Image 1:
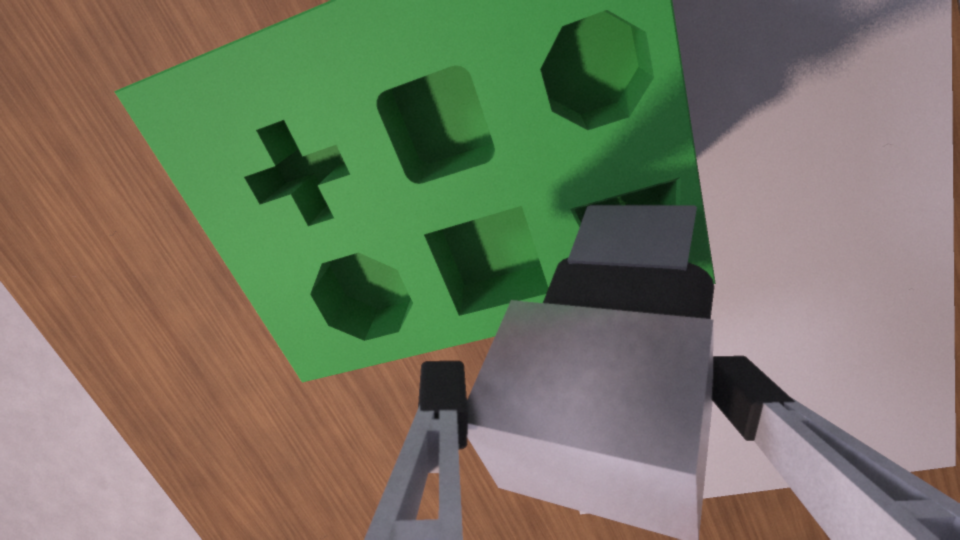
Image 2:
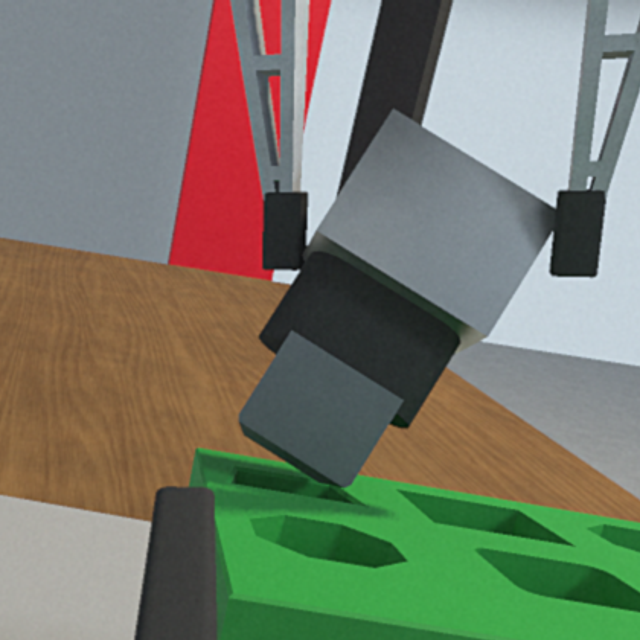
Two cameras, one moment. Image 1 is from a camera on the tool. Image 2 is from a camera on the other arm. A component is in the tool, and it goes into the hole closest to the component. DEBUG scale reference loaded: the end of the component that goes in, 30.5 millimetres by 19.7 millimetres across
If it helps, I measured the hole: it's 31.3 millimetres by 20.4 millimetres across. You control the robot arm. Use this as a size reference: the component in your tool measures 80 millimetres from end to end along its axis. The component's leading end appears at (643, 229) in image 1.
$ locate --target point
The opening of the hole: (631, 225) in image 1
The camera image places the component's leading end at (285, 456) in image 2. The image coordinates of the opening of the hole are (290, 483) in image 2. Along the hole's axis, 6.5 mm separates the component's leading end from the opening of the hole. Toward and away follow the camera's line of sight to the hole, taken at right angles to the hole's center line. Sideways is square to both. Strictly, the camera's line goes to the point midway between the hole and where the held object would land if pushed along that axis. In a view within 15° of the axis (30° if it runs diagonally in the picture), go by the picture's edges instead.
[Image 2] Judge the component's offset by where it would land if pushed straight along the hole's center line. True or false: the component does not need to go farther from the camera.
False
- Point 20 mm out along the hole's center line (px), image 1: (644, 254)
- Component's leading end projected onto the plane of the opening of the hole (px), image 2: (280, 482)
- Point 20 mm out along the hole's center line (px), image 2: (306, 403)
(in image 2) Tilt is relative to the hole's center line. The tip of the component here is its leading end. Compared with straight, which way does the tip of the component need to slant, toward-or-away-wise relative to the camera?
Away from the camera
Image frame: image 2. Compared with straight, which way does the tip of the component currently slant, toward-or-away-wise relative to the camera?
Toward the camera
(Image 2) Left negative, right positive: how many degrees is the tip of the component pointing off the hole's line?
-20°
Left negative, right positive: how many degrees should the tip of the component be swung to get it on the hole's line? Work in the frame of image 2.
20°
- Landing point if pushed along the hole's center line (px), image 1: (638, 221)
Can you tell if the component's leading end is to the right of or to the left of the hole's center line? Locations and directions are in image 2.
Left
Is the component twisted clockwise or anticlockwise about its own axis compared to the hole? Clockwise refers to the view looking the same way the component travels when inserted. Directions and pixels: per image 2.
Clockwise
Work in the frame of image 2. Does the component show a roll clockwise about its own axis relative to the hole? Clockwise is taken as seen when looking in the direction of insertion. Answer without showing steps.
Yes
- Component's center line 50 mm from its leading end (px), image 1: (608, 365)
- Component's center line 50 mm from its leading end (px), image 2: (393, 285)
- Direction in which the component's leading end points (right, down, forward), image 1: [0.36, -0.71, 0.61]
